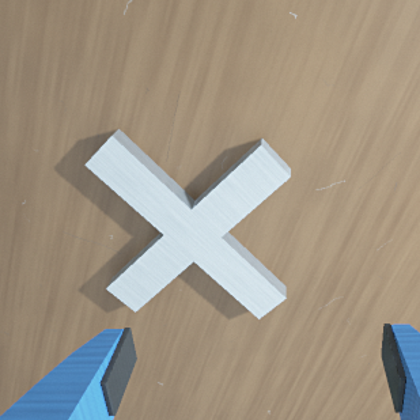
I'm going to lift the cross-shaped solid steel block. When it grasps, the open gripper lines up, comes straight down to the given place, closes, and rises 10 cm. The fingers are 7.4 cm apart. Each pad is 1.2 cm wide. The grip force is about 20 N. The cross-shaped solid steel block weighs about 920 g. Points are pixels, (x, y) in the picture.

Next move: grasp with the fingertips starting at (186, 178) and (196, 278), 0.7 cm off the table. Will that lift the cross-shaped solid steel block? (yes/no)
yes
